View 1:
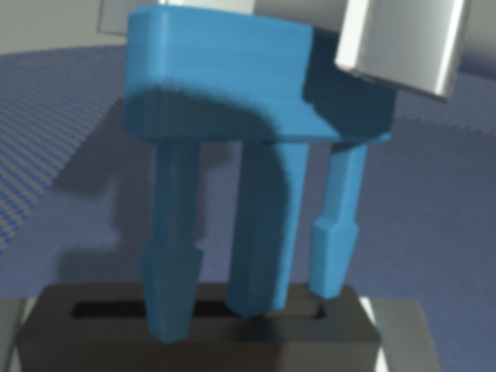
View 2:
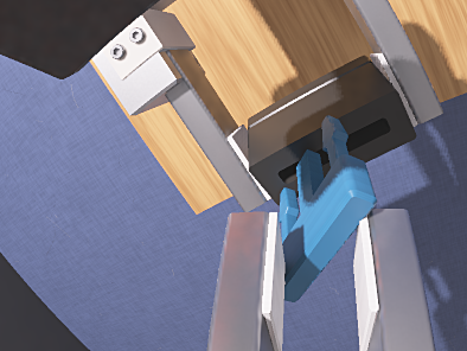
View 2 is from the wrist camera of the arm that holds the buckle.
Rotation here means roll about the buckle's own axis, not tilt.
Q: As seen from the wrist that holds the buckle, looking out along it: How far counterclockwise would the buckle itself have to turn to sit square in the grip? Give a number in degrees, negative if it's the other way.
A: 29

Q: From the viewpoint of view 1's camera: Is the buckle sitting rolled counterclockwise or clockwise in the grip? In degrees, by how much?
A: clockwise, 29 deg
